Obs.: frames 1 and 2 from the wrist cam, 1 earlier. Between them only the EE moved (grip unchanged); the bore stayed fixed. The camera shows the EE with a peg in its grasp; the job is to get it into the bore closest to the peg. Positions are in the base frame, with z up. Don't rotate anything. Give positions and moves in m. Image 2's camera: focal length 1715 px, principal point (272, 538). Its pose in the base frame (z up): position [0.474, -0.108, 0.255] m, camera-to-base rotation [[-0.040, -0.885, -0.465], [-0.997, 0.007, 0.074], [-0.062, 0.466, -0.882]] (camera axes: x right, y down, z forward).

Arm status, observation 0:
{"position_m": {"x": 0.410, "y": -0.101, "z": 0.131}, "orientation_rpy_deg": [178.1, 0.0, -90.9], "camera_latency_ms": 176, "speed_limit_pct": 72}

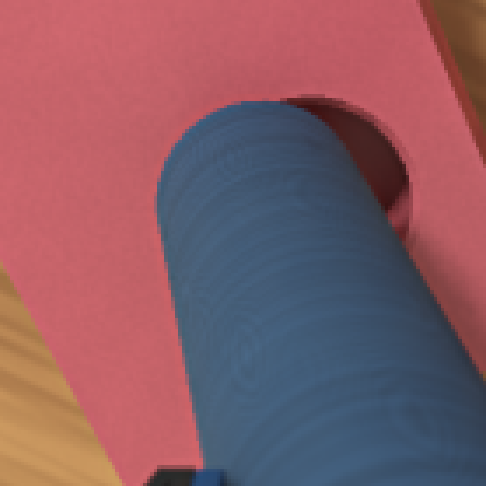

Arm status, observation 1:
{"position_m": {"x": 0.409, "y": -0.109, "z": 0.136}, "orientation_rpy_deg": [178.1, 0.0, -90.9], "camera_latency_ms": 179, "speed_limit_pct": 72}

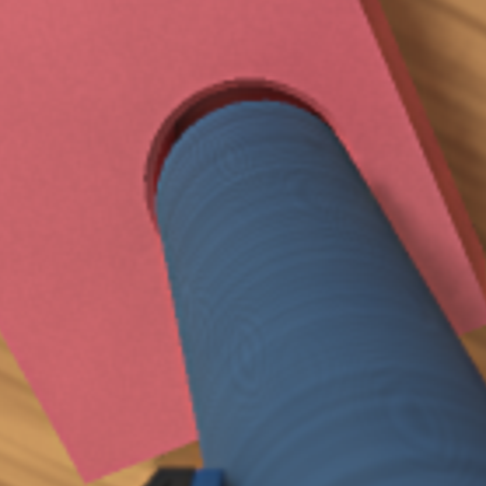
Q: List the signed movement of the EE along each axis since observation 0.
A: {"x": -0.001, "y": -0.008, "z": 0.005}

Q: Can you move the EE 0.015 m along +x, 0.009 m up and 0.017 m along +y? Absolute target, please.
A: {"x": 0.424, "y": -0.092, "z": 0.145}

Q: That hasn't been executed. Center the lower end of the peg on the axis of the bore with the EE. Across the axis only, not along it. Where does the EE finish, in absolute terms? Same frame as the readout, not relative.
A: {"x": 0.408, "y": -0.107, "z": 0.136}
